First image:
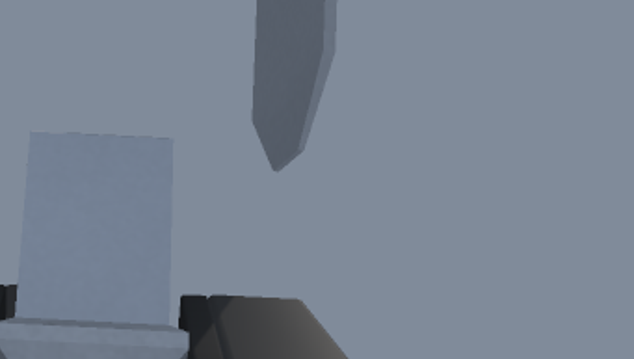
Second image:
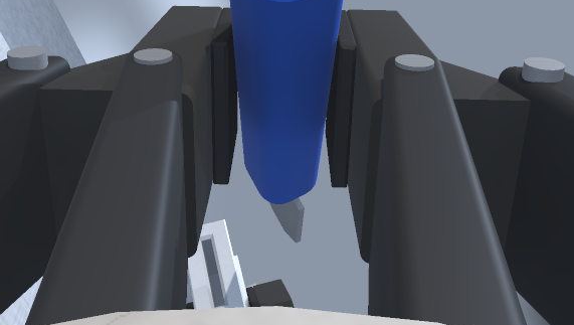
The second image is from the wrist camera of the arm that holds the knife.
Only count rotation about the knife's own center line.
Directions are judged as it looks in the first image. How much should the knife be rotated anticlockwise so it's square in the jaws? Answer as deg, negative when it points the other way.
29

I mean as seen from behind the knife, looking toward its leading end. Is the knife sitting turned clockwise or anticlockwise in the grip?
anticlockwise
